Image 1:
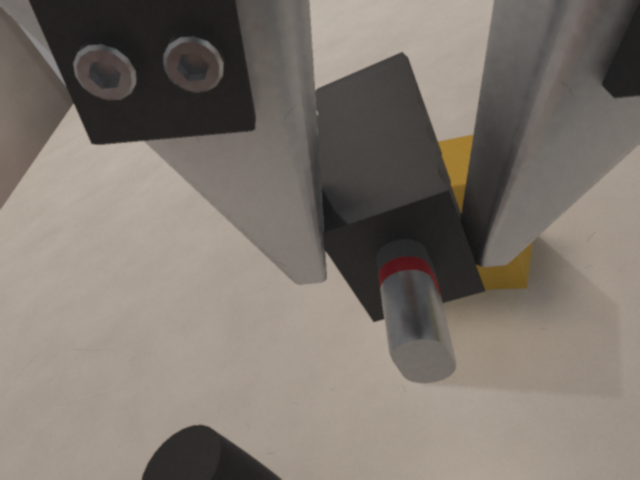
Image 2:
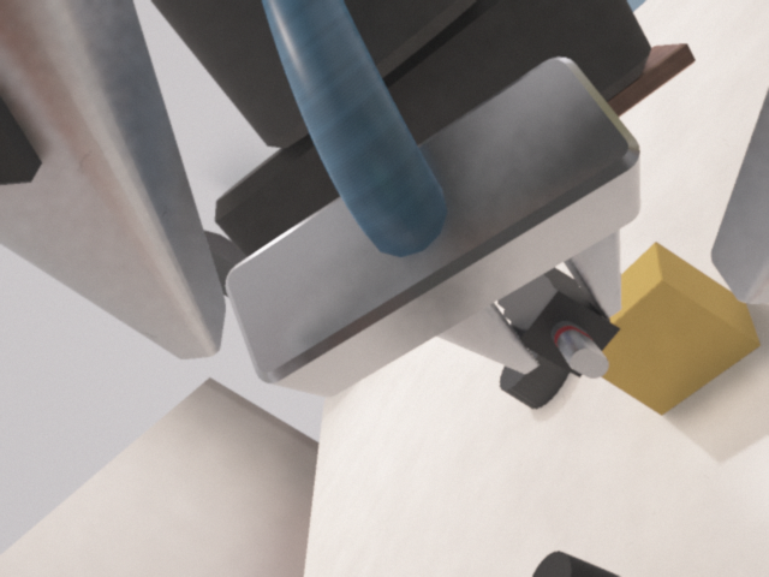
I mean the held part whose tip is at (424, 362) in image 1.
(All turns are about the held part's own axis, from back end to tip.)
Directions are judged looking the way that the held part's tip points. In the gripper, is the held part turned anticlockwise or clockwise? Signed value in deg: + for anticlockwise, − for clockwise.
-22
